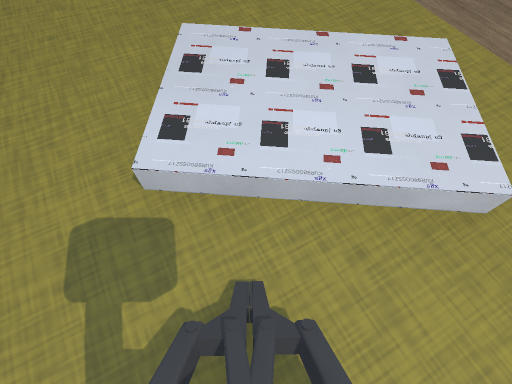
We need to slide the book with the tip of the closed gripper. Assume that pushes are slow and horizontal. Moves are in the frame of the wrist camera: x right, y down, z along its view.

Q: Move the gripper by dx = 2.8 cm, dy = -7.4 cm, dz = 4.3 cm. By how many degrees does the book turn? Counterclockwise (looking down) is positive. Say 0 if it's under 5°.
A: 0

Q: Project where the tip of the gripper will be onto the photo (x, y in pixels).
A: (296, 144)

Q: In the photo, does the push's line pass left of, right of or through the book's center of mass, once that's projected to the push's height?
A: Through it
